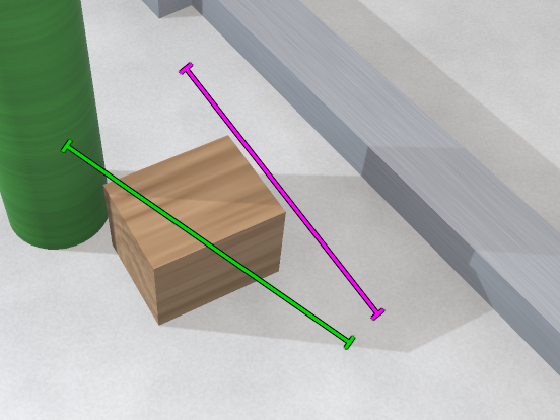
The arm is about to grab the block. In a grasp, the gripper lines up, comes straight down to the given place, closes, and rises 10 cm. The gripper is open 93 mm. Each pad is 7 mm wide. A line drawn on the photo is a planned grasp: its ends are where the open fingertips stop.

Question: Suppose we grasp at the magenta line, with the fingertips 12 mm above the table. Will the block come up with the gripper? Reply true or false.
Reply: false
